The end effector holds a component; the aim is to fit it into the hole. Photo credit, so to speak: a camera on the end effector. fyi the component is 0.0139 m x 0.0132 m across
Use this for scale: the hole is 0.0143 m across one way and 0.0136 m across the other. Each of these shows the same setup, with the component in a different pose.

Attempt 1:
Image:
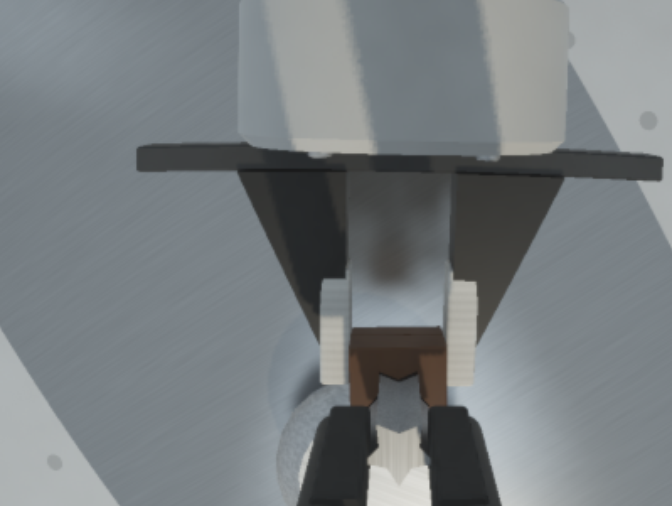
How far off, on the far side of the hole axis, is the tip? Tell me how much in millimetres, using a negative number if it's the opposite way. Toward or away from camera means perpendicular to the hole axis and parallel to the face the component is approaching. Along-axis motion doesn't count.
0

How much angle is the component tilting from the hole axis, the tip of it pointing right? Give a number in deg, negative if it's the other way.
1
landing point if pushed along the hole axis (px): (399, 396)

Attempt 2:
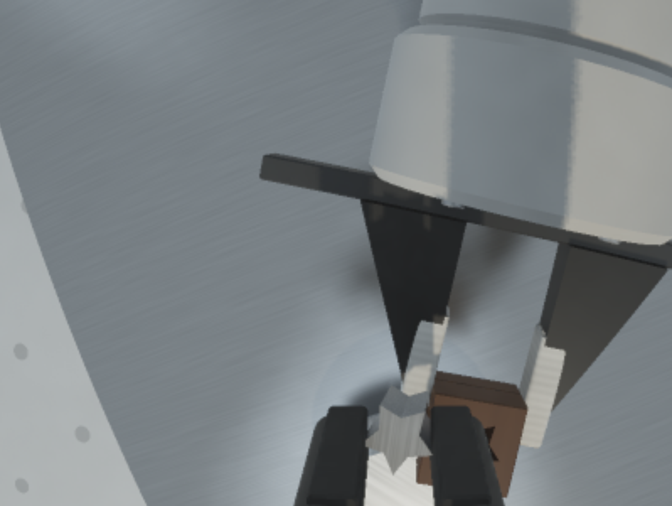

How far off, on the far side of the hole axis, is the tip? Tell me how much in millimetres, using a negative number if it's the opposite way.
-11

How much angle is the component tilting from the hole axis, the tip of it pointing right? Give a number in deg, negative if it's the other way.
1
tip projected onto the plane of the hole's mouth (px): (406, 409)
